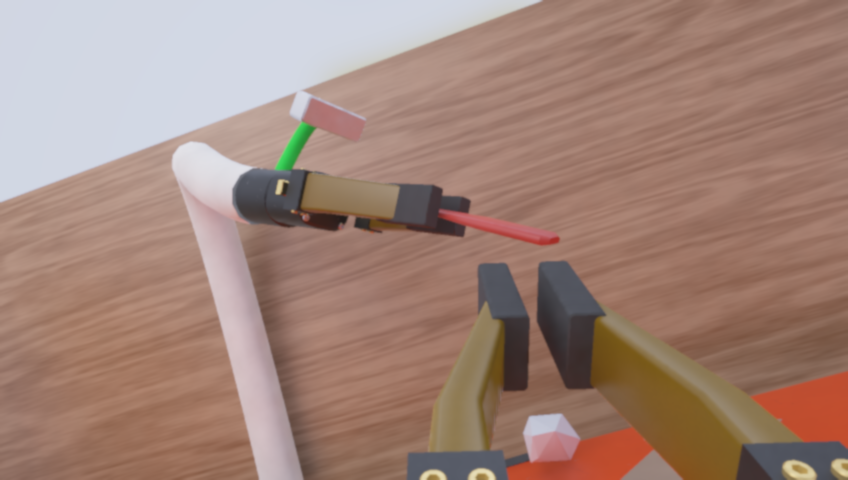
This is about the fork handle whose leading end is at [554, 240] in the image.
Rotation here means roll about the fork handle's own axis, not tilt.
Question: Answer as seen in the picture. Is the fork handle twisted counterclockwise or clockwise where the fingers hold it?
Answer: Counterclockwise
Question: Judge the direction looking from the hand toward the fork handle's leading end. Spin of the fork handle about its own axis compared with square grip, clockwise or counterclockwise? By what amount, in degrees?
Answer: Clockwise, 18.8 deg
